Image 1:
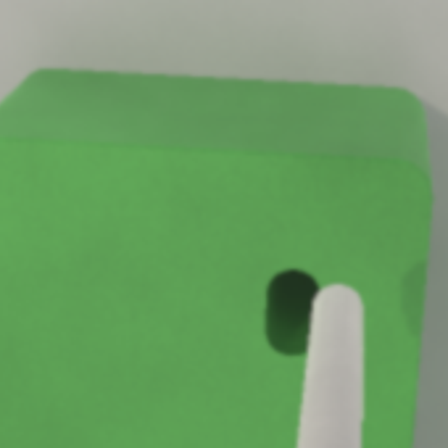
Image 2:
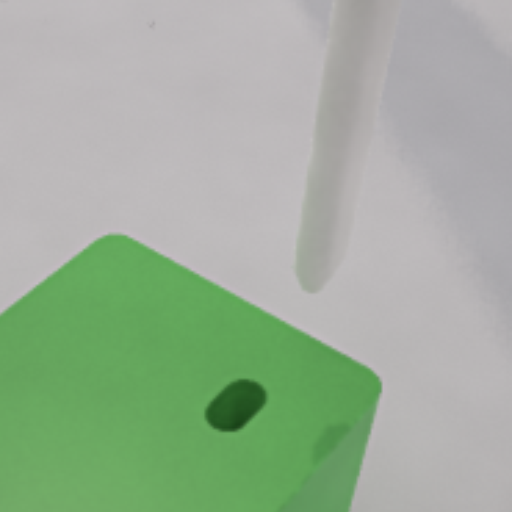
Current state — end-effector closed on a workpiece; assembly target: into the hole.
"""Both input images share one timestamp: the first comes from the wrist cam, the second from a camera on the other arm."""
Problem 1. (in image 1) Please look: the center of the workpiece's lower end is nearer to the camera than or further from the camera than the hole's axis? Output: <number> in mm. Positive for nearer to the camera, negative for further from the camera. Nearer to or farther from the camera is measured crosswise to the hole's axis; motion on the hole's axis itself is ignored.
9.3
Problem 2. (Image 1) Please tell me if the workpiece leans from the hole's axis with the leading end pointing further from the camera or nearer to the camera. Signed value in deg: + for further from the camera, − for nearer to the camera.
2
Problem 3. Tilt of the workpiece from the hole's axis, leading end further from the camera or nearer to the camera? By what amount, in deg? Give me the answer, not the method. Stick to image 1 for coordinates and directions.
Further, 2°
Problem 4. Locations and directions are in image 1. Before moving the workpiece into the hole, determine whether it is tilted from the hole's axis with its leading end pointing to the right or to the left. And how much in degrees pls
0°
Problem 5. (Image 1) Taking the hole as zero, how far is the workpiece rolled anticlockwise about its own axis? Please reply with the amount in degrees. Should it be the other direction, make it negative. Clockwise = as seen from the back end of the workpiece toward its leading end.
4
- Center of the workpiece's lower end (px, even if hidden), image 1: (339, 317)
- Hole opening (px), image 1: (292, 313)
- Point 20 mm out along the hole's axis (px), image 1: (283, 371)
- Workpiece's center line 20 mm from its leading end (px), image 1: (335, 380)
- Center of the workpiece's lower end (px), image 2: (316, 279)
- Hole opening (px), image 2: (236, 405)
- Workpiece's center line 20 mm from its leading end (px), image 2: (338, 159)
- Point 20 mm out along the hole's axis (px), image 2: (242, 317)
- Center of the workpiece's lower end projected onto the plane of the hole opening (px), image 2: (299, 391)
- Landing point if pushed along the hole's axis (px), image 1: (344, 250)
